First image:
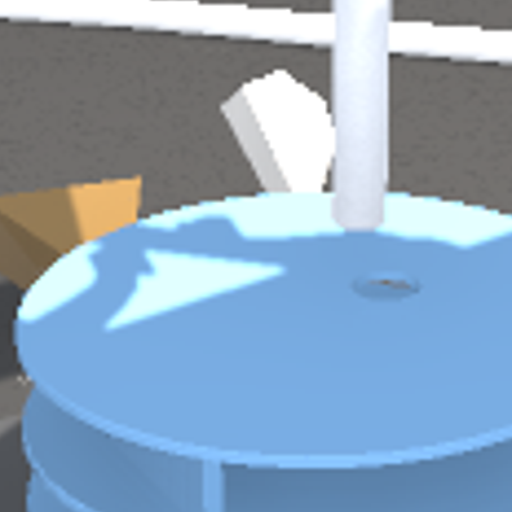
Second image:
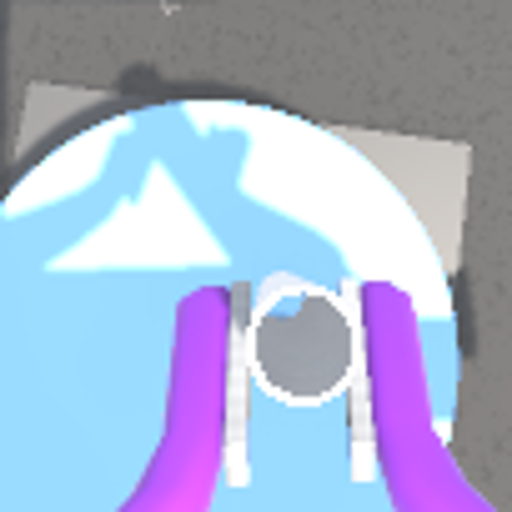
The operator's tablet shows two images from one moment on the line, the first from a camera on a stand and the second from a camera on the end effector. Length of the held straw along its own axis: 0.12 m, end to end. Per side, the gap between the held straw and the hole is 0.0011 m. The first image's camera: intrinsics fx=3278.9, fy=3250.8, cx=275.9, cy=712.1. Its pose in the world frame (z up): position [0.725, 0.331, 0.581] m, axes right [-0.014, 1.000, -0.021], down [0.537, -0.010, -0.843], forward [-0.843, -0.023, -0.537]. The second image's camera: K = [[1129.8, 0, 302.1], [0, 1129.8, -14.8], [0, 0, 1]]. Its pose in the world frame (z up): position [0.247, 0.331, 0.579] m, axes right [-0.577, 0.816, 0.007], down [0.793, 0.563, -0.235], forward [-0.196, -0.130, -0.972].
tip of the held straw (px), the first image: (359, 219)
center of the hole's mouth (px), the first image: (385, 285)
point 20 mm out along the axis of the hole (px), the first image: (385, 165)
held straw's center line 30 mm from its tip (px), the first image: (361, 35)
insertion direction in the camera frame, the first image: [0.02, 0.84, 0.54]
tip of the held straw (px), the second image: (281, 296)
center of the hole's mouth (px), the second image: (276, 343)
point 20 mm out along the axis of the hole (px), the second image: (274, 352)
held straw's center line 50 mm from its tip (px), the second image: (287, 307)
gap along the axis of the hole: 7.8 mm
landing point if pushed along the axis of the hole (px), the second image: (282, 295)
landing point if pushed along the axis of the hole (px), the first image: (359, 265)

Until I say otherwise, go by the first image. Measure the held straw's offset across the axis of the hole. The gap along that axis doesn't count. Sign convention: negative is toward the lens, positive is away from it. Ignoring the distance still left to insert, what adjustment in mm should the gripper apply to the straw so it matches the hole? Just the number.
-7.5

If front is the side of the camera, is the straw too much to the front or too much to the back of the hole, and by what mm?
Too much to the back, 7.5 mm.

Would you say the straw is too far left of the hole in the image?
Yes

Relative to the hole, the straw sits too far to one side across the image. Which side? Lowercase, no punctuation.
left

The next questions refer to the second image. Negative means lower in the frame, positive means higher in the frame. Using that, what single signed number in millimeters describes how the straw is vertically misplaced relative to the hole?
+8.5 mm

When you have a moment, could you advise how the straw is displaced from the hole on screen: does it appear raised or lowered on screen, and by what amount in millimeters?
Raised, 8.5 mm

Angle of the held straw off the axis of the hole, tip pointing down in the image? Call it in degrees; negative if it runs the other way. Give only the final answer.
0
